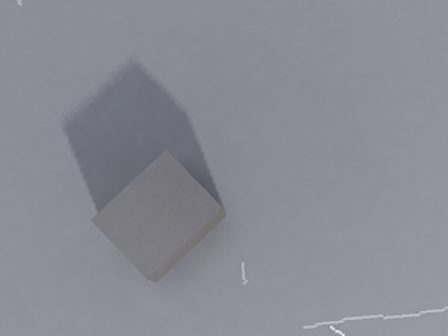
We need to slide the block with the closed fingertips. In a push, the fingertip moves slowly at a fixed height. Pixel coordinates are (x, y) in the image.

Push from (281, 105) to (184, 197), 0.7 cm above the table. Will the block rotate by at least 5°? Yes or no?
No
